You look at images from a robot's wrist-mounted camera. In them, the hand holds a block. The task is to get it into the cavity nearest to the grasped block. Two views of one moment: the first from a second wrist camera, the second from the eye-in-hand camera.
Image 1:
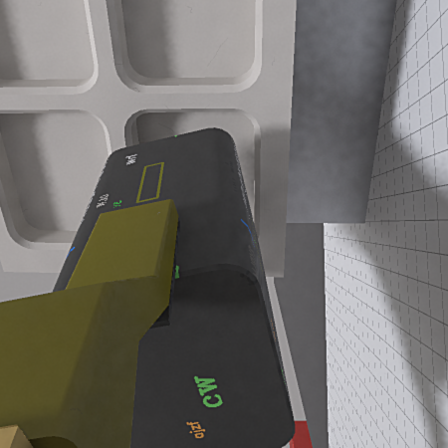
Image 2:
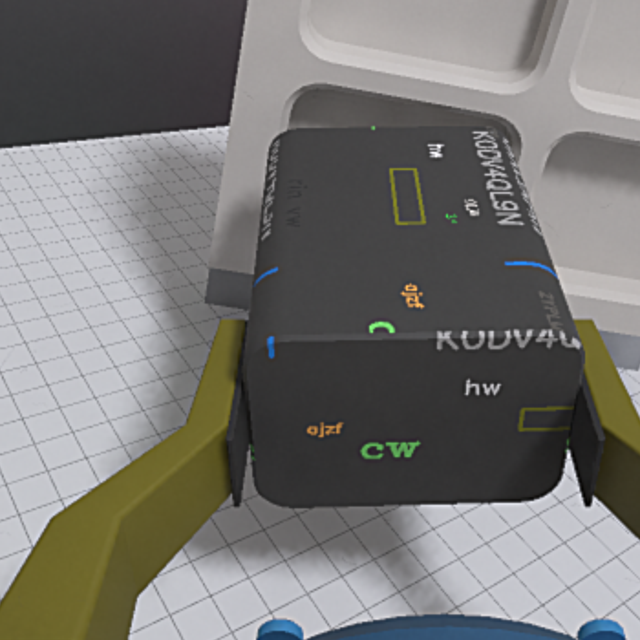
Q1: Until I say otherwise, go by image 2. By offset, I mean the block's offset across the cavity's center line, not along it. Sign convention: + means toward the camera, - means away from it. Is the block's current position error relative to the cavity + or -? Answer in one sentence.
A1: The error is +.
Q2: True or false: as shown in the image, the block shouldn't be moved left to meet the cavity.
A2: True
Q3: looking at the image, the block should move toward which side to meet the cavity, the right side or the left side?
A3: the right side
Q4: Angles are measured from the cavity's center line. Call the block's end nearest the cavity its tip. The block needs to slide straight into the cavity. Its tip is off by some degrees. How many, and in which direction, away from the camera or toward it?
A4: 6 degrees, toward the camera.
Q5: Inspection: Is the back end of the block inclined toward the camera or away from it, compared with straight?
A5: The back end is inclined 6° away from the camera.
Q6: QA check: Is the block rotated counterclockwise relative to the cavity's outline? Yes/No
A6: Yes
